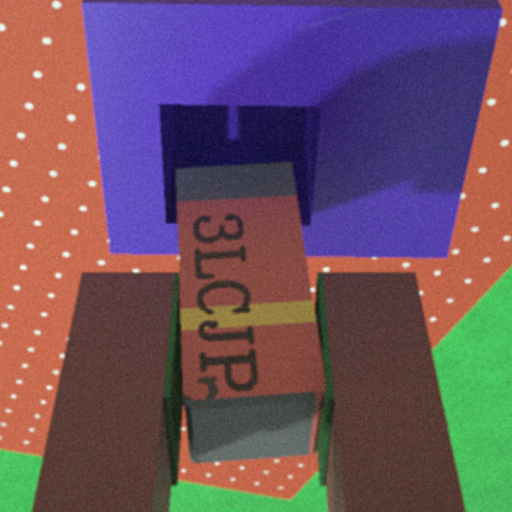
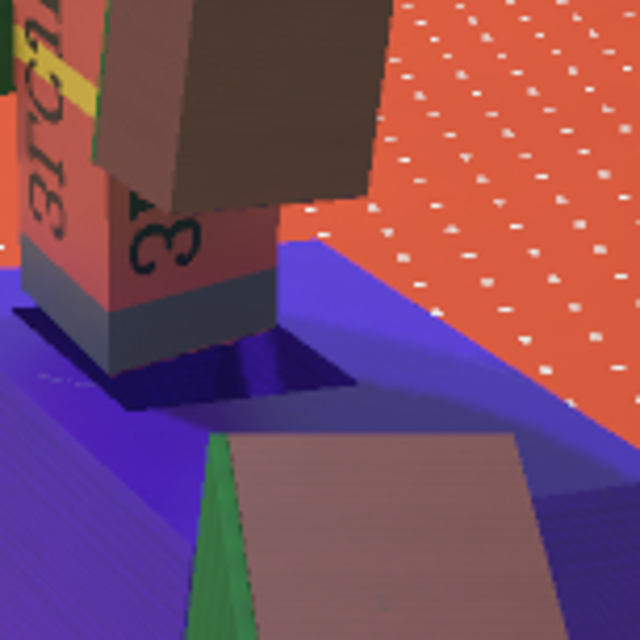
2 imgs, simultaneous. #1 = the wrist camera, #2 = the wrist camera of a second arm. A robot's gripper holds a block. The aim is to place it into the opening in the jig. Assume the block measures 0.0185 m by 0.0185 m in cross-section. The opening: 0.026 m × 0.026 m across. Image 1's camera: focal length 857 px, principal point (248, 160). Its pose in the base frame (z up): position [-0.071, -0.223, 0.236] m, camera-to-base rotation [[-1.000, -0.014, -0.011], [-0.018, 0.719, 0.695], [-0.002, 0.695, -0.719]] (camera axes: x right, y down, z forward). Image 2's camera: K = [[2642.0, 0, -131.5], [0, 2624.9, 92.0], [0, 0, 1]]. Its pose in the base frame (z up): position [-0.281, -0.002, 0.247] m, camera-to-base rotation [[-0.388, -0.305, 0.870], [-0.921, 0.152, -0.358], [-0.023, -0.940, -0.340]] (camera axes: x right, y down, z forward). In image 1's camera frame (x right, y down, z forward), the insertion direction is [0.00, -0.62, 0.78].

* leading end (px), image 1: (233, 198)
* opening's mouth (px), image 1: (239, 168)
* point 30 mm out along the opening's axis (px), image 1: (237, 300)
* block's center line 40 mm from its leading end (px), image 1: (254, 421)
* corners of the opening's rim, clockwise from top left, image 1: (158, 103), (321, 106), (310, 225), (165, 223)
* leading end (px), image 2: (146, 315)
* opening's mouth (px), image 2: (181, 345)
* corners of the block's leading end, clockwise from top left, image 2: (33, 298), (178, 259), (264, 332), (113, 375)
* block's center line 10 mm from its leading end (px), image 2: (146, 227)
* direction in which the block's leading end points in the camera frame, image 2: [0.05, 0.90, 0.43]
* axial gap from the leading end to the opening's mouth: 3.4 mm
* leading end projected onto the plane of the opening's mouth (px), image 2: (143, 346)
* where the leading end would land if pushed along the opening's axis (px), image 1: (234, 185)
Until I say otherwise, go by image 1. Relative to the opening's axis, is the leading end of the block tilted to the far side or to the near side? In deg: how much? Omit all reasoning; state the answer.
near side, 9 degrees
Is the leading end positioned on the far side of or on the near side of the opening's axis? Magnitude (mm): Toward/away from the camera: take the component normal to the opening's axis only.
far side, 3.9 mm
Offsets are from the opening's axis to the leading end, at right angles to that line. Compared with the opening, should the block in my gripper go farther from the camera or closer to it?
It should go closer to the camera.
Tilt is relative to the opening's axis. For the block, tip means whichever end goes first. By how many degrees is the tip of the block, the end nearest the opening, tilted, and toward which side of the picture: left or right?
5° to the left
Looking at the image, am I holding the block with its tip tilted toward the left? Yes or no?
Yes
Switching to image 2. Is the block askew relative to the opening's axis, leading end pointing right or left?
right
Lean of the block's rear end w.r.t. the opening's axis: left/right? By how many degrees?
left, 5 degrees
